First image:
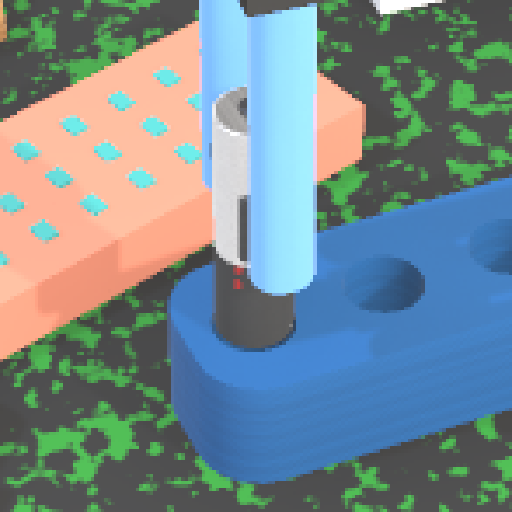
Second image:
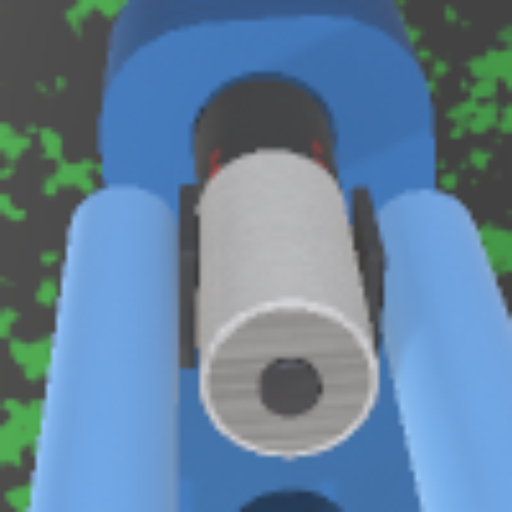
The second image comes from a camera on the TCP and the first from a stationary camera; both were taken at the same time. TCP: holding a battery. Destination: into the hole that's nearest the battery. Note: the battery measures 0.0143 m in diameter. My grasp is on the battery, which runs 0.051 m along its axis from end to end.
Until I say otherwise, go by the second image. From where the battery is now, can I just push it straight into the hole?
Yes. It's lined up and straight, so slide it straight in.
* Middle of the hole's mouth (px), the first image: [253, 322]
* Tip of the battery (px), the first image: [254, 322]
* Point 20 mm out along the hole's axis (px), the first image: [253, 240]
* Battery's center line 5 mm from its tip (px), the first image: [254, 302]
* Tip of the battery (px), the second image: [262, 140]
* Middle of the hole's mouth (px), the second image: [264, 139]
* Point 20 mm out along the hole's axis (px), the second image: [273, 219]
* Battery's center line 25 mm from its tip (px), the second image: [273, 243]
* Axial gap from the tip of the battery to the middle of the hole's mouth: 0.0001 m
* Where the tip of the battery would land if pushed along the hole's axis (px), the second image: [262, 139]
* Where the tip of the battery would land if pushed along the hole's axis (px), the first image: [254, 323]
